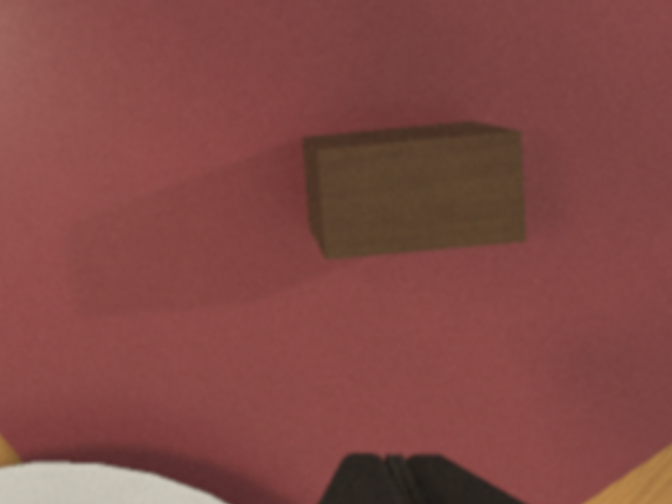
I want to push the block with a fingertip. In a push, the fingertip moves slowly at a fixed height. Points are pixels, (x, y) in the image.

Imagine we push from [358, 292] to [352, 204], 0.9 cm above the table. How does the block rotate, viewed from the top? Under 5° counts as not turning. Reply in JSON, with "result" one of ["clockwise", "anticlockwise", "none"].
{"result": "clockwise"}
